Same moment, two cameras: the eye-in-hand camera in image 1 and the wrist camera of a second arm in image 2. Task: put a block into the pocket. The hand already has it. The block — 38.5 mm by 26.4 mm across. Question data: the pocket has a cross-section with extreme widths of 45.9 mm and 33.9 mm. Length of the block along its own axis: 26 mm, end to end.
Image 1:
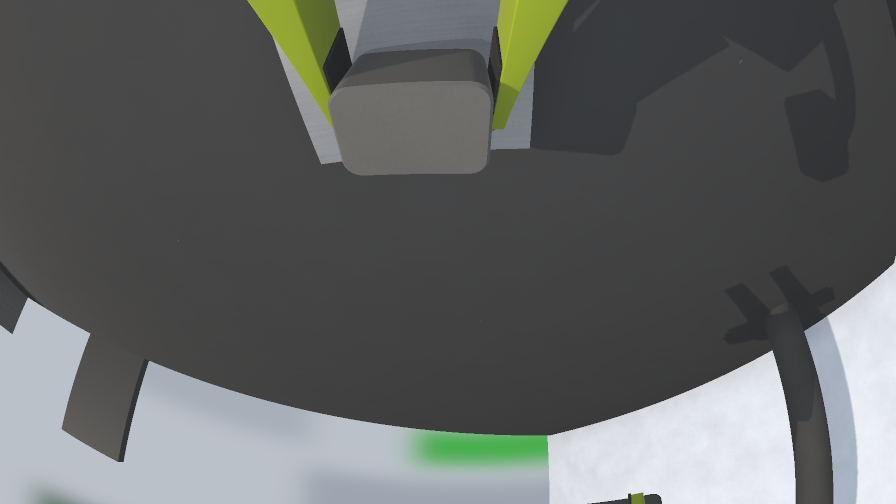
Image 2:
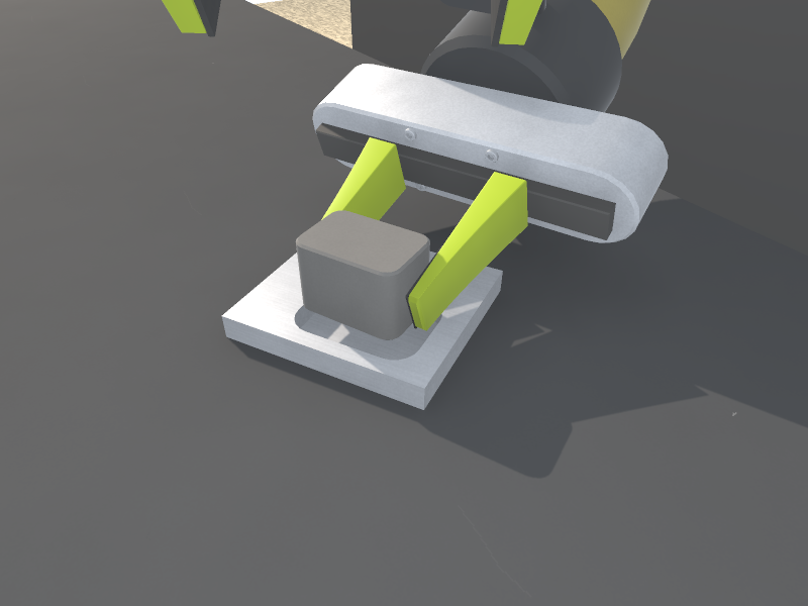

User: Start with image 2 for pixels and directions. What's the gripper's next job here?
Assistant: Twist the block 4 deg anticlockwise, as seen from its rear end. Move the block 3.3 mm nearer to the camera. Then slide it straight in.
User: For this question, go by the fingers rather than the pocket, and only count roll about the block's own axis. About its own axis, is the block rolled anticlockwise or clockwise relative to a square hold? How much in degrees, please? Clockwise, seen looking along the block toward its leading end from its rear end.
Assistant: 3 deg anticlockwise
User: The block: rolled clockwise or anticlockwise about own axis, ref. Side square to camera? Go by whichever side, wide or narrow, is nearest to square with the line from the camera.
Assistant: clockwise
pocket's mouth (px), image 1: [429, 92]
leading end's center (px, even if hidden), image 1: [420, 89]
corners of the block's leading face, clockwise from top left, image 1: [354, 56], [483, 50], [480, 123], [367, 126]
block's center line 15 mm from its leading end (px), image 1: [415, 111]
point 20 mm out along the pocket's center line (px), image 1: [424, 124]
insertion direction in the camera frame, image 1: [0.04, -0.80, 0.60]
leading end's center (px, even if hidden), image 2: [365, 304]
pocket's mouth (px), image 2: [368, 315]
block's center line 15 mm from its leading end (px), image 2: [364, 268]
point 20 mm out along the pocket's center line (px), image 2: [366, 266]
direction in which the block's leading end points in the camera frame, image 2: [0.00, 0.79, 0.61]
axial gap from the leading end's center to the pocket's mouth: 1.9 mm
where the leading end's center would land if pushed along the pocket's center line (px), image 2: [365, 309]
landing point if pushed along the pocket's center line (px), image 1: [420, 86]
